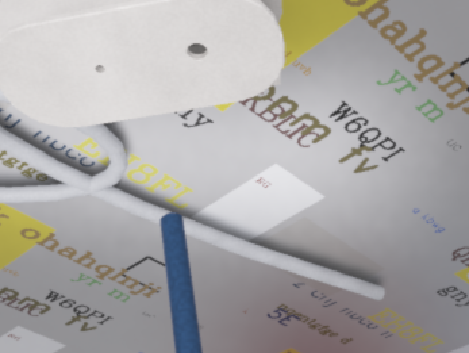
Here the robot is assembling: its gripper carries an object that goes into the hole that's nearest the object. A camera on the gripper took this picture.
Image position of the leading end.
(171, 217)
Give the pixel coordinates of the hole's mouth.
(197, 52)
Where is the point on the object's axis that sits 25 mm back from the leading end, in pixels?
(187, 340)
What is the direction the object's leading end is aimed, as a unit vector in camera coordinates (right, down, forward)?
[-0.18, -0.69, 0.70]
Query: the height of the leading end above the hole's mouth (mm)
51 mm
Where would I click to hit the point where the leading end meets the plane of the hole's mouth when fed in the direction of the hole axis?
(187, 42)
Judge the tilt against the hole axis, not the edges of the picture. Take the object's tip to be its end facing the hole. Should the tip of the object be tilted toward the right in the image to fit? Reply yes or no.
yes
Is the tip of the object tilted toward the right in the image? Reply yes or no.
no
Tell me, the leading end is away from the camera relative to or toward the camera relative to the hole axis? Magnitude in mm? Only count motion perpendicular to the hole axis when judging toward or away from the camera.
toward, 3 mm
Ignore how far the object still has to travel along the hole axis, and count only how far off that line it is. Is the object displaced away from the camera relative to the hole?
No
